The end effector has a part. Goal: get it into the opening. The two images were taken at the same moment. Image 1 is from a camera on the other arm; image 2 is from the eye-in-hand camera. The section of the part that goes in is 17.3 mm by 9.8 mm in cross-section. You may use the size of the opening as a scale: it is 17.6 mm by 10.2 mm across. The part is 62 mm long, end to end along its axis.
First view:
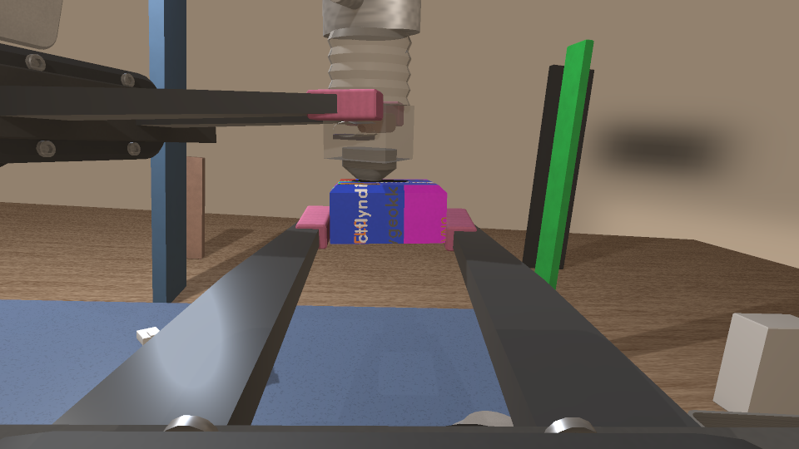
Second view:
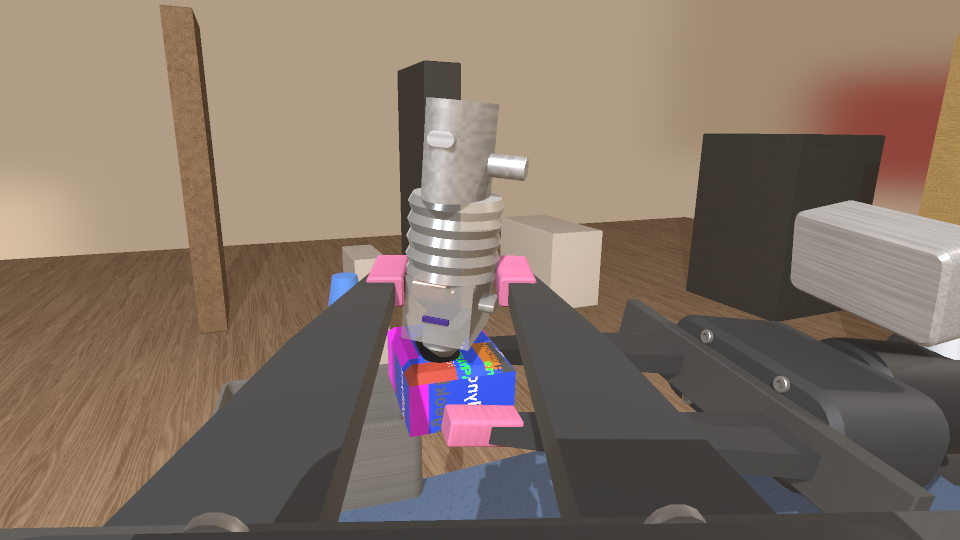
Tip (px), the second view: (445, 350)
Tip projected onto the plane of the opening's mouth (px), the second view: (445, 352)
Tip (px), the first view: (369, 179)

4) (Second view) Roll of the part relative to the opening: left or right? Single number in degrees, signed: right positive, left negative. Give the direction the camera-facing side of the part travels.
-33

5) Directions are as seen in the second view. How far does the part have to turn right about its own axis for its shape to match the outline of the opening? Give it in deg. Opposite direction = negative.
33

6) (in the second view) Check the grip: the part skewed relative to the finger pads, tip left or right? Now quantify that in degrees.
Left, 4 degrees
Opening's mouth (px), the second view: (437, 347)
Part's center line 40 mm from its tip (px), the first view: (369, 37)
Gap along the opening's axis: 1 mm
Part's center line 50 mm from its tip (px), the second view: (460, 154)

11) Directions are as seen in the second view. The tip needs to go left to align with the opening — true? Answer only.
Yes

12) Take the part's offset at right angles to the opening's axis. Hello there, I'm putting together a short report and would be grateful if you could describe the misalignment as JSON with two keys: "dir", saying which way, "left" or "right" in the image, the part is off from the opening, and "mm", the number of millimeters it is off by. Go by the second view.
{"dir": "right", "mm": 2}
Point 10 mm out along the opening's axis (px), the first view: (380, 147)
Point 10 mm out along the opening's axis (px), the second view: (436, 312)
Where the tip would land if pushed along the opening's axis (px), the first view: (369, 181)

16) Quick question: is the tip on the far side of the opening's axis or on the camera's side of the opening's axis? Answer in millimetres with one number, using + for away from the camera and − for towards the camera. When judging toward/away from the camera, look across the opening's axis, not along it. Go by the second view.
-3

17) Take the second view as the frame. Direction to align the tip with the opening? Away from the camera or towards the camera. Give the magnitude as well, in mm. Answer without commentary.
Away, 3 mm

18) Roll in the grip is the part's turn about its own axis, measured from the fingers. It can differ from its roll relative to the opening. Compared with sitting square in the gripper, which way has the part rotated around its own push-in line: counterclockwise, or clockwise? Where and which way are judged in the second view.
It has rotated clockwise, by 17 degrees.

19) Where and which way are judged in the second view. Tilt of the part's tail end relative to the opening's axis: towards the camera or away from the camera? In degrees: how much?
Away, 1 degree

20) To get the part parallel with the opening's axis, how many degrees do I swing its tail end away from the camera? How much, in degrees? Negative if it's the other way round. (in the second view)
-1
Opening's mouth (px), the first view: (380, 180)
